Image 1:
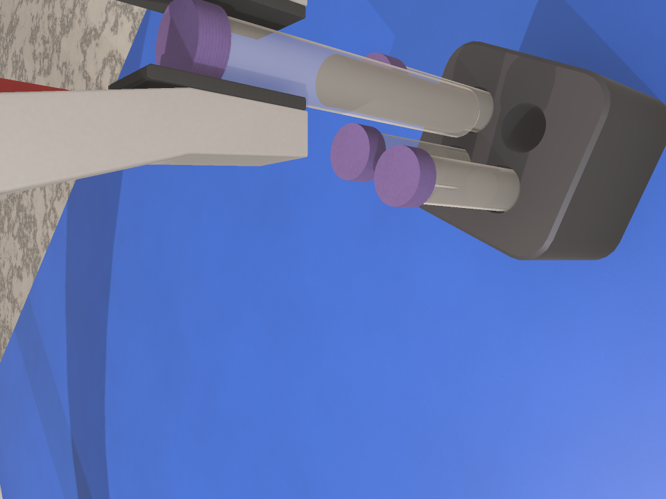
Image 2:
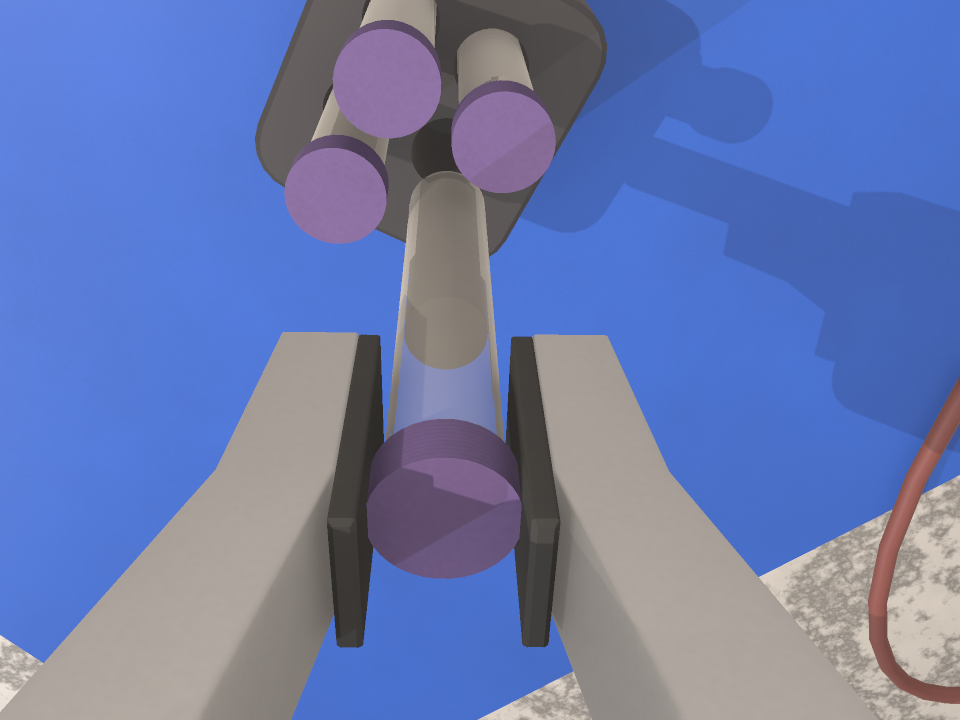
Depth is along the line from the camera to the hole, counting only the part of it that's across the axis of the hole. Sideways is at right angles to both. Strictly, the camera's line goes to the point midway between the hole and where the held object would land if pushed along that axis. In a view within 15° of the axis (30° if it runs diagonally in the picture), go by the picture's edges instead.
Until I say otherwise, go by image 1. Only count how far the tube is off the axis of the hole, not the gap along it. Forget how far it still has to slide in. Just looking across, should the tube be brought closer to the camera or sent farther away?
closer
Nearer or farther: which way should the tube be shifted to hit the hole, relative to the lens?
Nearer
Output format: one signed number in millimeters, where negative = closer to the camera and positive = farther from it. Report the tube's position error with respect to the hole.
1
